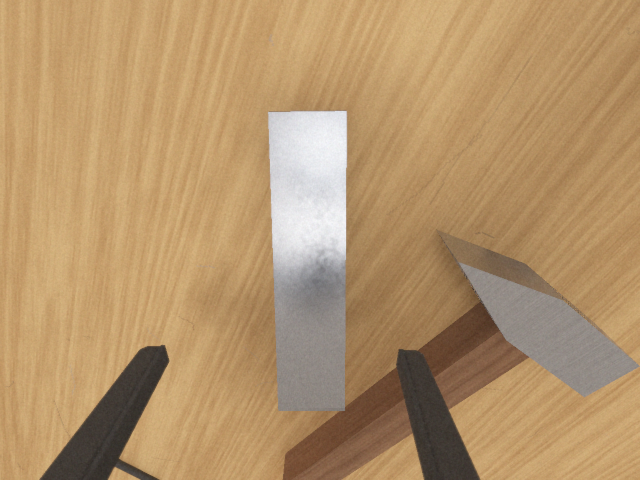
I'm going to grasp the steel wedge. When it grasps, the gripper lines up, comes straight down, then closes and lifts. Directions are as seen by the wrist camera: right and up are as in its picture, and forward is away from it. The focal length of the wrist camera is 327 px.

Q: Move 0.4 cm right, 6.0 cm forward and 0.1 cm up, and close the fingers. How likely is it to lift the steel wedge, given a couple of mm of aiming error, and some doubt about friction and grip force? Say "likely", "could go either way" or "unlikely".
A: likely
